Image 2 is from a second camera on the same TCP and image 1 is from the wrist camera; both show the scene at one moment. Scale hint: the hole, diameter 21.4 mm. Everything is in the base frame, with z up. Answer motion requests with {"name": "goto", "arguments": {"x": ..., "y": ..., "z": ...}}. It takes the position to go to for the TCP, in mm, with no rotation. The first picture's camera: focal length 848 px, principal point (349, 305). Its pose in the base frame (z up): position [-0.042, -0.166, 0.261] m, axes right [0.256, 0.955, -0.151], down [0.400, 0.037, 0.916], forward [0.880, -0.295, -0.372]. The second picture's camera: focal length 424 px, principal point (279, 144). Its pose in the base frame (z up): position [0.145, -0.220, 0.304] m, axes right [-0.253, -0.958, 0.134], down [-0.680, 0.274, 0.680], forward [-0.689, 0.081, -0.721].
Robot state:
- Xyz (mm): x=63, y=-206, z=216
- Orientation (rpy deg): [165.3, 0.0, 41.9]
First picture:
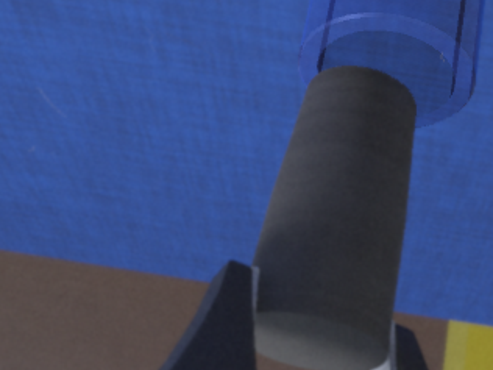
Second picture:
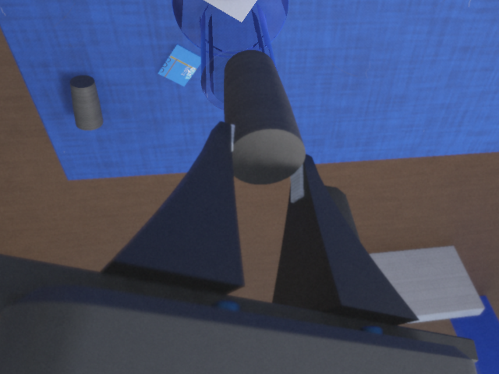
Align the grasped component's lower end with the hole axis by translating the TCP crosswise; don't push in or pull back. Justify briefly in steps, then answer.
Now at x=63, y=-206, z=216
Move by x=-4, y=5, z=0
x: 63 - 4 = 59
y: -206 + 5 = -201
z: 216 + 0 = 216
=> {"name": "goto", "arguments": {"x": 59, "y": -201, "z": 216}}
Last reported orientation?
[165.3, 0.0, 41.9]
